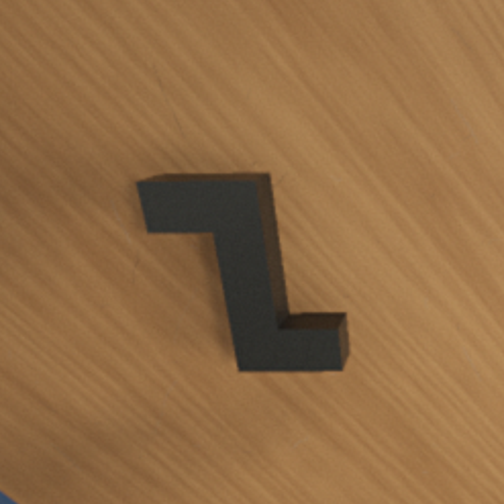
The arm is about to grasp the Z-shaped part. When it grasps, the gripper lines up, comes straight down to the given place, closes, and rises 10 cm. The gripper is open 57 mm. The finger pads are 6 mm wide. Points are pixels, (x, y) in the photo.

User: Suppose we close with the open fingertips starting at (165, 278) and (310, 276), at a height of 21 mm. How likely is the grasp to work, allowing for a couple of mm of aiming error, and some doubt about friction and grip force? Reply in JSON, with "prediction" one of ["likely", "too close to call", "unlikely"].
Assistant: {"prediction": "too close to call"}
